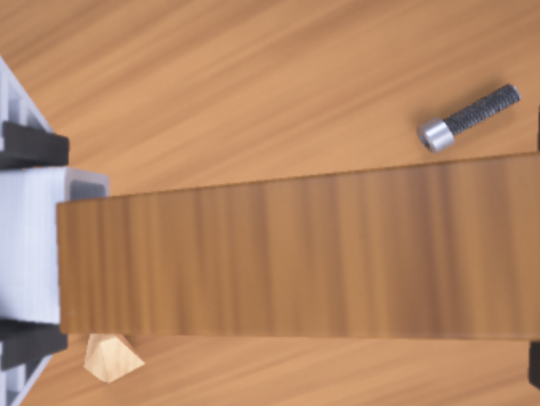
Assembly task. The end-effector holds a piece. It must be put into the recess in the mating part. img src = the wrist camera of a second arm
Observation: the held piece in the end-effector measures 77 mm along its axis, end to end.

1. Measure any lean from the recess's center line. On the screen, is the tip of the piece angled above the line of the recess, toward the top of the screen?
No
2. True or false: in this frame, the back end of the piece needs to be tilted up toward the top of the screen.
False
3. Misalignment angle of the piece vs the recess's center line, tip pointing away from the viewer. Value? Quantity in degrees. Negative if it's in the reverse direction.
+2
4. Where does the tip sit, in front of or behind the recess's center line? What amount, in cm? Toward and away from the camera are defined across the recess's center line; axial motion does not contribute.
In front, 0.7 cm
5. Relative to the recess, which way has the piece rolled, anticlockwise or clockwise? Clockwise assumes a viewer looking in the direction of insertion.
Clockwise
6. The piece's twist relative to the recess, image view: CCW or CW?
CW
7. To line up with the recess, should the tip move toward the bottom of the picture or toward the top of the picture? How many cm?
Up, 0.4 cm
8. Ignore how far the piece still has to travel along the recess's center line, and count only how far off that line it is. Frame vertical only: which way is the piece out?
Toward the bottom
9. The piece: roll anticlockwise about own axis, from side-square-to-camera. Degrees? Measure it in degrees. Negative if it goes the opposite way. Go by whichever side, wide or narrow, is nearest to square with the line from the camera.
0
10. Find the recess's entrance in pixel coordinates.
(88, 244)
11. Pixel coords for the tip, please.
(77, 266)
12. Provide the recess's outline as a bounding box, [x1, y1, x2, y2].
[68, 178, 105, 312]
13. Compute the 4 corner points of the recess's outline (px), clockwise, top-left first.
(69, 178), (105, 184), (105, 301), (68, 312)
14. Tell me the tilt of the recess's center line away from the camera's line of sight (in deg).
65°
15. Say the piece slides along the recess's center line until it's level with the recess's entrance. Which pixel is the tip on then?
(71, 266)
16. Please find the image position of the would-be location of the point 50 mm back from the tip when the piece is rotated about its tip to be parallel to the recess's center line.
(419, 280)
